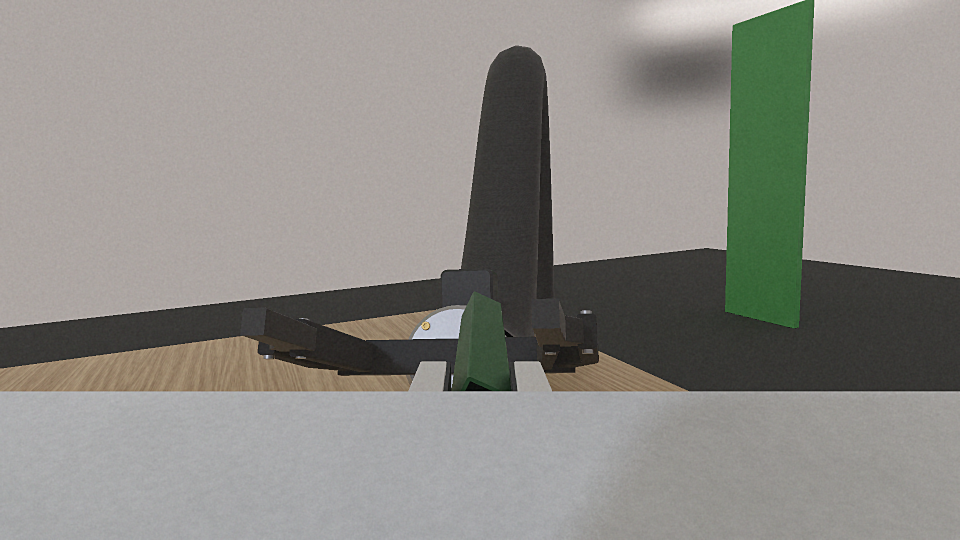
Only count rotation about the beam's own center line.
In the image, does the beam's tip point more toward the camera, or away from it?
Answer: away

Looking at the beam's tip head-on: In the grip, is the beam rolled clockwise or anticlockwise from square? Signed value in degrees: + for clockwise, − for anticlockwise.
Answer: -25
